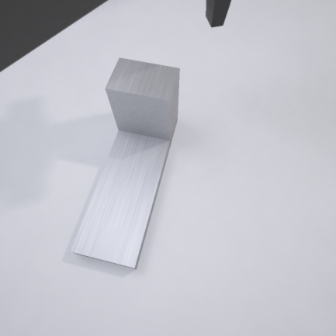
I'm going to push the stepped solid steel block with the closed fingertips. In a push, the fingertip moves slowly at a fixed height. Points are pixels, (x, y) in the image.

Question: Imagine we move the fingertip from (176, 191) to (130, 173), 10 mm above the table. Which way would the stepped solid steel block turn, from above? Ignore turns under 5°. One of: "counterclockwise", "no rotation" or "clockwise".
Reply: clockwise
